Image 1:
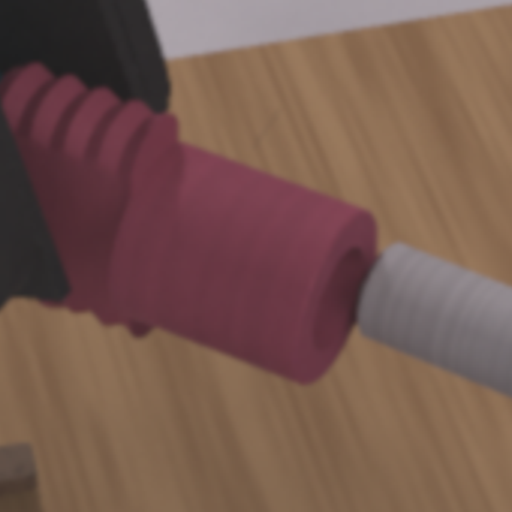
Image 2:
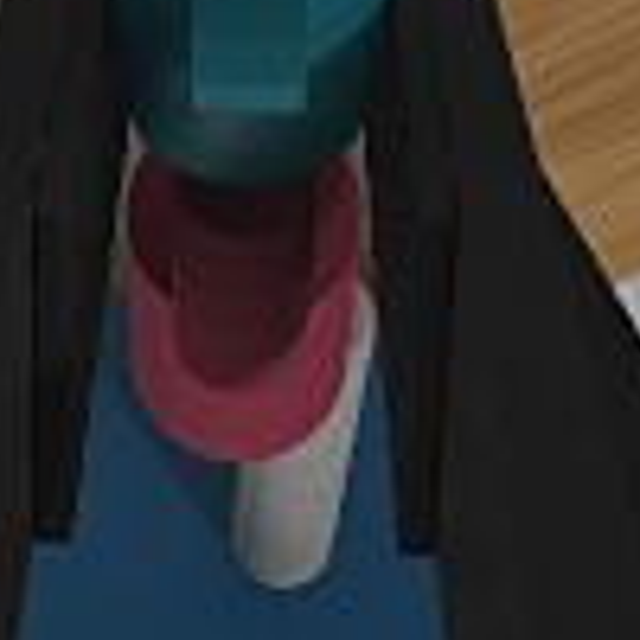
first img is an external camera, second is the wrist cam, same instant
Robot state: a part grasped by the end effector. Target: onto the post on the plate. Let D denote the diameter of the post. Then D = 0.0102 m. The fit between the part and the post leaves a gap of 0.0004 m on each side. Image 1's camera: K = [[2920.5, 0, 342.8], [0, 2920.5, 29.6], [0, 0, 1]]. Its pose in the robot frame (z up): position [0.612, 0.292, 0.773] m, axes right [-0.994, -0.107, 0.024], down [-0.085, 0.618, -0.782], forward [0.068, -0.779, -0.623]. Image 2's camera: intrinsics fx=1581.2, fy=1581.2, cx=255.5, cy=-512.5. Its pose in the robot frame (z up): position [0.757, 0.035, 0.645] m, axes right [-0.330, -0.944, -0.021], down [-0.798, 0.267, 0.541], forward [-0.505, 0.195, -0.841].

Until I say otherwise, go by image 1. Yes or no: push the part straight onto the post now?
No. Swing the part's tail end 3° away from the camera, pivoting on its leading end. Move the part 2 mm up in the image and 7 mm away from the camera. Then guide it straight on.
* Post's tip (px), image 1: (376, 287)
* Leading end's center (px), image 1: (338, 298)
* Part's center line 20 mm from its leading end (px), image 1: (162, 231)
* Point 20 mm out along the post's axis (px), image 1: (208, 218)
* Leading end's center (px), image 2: (240, 348)
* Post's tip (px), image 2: (318, 313)
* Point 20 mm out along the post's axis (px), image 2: (341, 177)
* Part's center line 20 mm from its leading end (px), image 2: (244, 214)
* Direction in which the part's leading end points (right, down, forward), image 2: [-0.02, 0.83, 0.56]
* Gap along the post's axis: 1 mm
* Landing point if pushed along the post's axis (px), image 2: (239, 352)
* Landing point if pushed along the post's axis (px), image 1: (343, 300)
